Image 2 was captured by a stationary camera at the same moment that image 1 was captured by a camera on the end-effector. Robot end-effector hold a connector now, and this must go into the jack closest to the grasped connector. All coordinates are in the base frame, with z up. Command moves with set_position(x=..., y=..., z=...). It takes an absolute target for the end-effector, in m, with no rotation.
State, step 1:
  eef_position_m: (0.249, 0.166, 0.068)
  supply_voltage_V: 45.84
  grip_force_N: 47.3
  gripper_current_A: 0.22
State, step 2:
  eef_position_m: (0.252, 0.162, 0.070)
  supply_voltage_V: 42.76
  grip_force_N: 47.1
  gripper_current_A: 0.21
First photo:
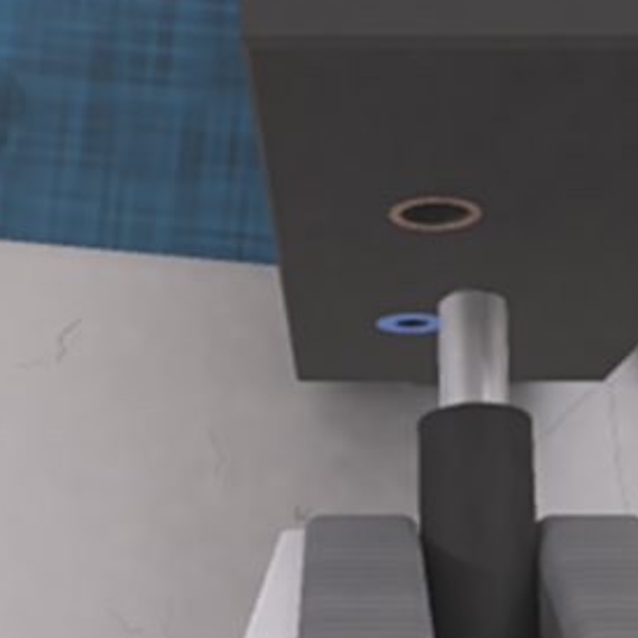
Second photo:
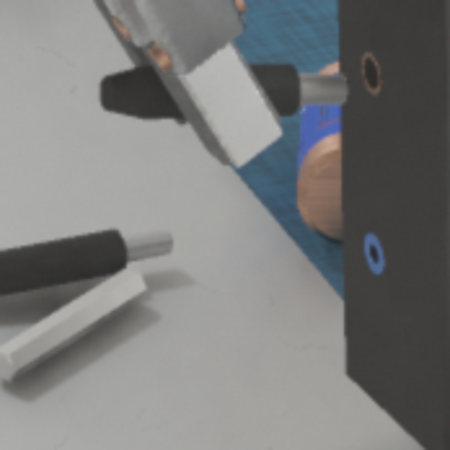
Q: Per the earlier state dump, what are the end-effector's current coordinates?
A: (0.252, 0.162, 0.070)
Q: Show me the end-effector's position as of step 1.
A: (0.249, 0.166, 0.068)
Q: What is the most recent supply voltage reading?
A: 42.76 V
